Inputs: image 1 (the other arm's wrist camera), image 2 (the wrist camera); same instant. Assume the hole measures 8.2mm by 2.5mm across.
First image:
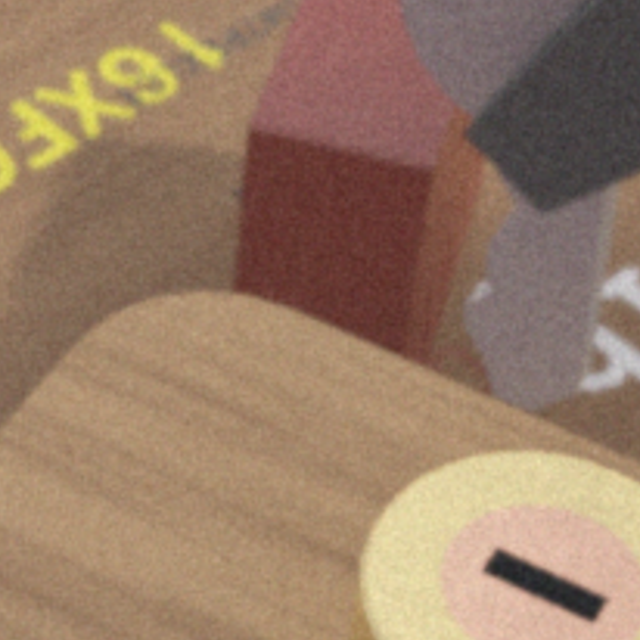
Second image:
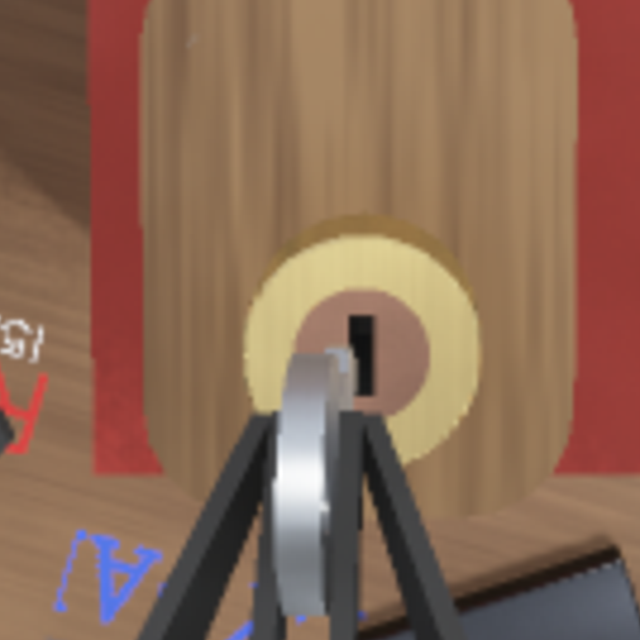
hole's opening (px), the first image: (544,585)
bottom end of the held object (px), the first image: (519,392)
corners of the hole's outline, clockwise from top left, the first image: (496,546), (609,598), (593,625), (480,572)
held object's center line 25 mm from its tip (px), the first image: (559,75)
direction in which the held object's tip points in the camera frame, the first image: [-0.03, 0.69, 0.72]
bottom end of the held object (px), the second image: (343,371)
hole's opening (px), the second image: (361,355)
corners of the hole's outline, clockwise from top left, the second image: (348,315), (374,315), (374,395), (348,395)
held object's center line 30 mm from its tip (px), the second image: (310,483)
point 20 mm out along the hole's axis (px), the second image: (355,425)
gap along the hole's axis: 17.1 mm
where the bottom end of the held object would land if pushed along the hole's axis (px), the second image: (350,315)
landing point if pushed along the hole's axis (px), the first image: (481,571)
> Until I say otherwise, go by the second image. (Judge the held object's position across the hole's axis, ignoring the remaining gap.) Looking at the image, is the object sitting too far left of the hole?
Yes
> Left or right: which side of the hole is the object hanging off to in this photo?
left
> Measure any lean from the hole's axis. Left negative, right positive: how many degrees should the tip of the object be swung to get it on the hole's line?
-2.6°
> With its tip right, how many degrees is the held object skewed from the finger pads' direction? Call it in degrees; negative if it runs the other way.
2.3
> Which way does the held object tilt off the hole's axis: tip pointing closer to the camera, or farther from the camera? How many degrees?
farther, 2.5 degrees
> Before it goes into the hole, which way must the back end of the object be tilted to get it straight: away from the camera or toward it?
The back end must be tilted 2.5° away from the camera.
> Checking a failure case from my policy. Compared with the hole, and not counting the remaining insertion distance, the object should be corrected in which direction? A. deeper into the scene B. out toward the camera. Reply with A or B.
A
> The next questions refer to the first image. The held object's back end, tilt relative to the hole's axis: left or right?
left
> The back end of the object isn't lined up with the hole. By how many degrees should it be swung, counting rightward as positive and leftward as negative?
+3.3°
